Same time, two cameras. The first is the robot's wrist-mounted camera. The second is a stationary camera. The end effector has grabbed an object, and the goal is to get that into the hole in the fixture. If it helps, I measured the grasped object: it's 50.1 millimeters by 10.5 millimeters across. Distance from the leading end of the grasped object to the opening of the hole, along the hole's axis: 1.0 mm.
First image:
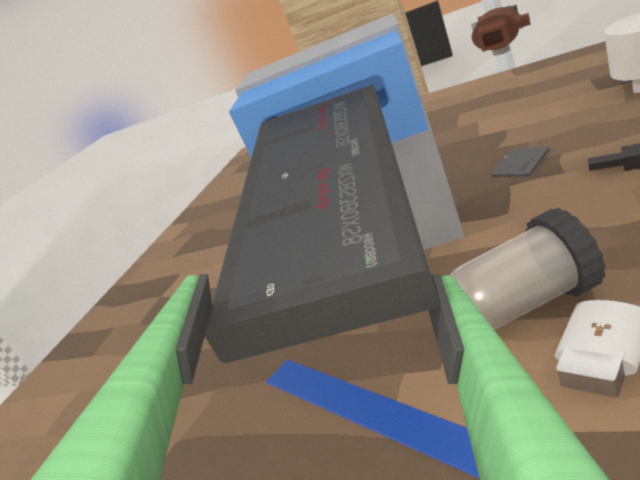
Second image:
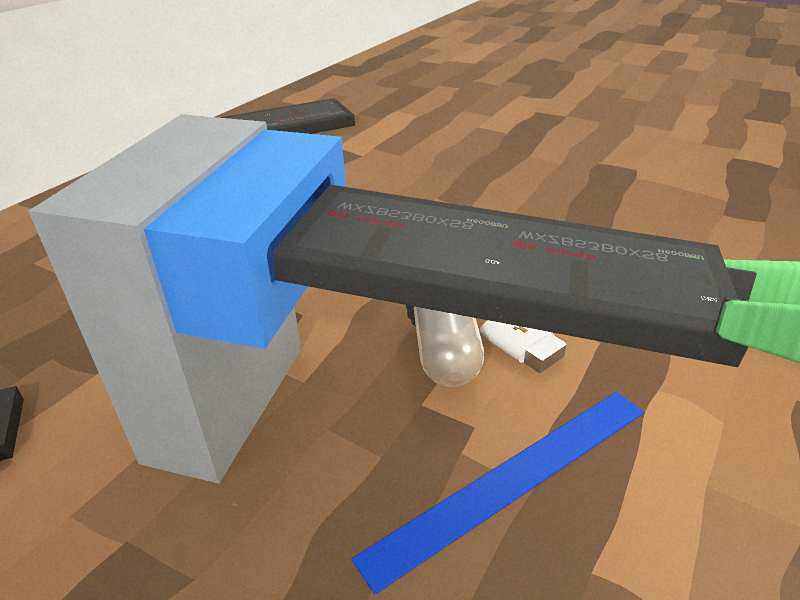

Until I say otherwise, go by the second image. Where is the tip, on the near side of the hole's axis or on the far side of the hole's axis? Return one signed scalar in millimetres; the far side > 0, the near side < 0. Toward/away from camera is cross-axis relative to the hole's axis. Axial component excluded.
-2
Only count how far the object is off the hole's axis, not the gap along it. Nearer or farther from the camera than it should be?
nearer
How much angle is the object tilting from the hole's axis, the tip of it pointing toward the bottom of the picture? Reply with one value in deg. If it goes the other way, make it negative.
-2
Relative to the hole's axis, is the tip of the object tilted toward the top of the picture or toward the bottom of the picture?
up
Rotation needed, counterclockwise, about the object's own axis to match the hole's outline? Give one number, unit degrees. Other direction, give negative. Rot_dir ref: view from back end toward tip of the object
3
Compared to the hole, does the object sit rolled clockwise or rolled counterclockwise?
clockwise
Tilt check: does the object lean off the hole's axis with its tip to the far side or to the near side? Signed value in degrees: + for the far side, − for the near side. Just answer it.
-3
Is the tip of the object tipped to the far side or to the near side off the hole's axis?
near side
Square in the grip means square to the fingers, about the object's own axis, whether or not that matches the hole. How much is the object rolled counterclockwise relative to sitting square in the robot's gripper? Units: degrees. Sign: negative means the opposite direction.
19
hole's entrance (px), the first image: (325, 113)
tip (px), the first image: (319, 115)
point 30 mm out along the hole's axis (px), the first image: (322, 137)
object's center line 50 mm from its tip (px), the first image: (319, 165)
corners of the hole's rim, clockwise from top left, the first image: (261, 121), (380, 75), (390, 105), (274, 149)
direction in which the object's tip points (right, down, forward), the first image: [0.00, -0.53, 0.85]
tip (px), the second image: (305, 228)
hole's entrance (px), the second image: (305, 225)
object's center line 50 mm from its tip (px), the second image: (456, 254)
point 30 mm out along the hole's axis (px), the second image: (393, 236)
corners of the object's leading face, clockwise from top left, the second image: (331, 183), (331, 209), (274, 282), (272, 251)
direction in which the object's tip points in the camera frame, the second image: [-0.97, -0.18, 0.17]
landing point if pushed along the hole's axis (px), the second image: (302, 227)
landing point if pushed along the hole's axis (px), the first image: (319, 114)
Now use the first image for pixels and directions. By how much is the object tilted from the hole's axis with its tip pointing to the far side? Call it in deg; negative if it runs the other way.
-2
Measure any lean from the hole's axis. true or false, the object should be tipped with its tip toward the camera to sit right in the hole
false
